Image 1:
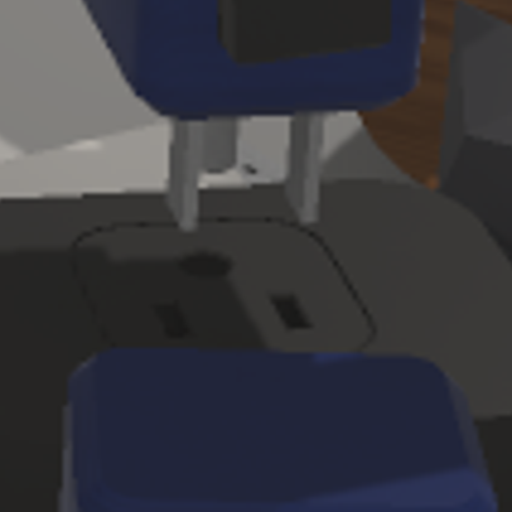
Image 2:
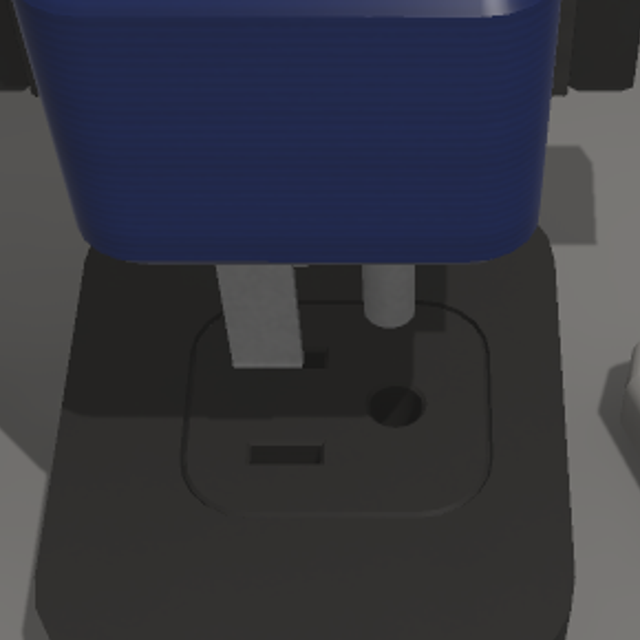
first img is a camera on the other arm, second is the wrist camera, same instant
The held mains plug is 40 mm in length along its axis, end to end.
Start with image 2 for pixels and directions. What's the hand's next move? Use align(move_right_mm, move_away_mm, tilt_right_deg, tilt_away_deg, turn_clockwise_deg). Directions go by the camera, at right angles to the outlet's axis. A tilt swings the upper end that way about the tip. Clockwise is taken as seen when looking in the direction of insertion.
align(0.4, 0.0, 0, 0, 0)
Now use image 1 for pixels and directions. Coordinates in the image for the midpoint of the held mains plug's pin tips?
(227, 191)
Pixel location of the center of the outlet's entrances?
(218, 290)
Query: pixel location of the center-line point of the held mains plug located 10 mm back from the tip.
(234, 105)
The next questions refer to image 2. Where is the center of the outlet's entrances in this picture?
(338, 403)
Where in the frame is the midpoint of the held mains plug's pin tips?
(327, 313)
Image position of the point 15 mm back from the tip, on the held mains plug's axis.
(315, 173)
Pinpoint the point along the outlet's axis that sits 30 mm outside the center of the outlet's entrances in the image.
(317, 140)
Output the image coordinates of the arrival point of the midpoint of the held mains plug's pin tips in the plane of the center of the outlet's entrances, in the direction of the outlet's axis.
(334, 403)
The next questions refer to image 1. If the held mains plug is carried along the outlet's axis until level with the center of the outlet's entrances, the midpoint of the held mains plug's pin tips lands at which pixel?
(219, 291)
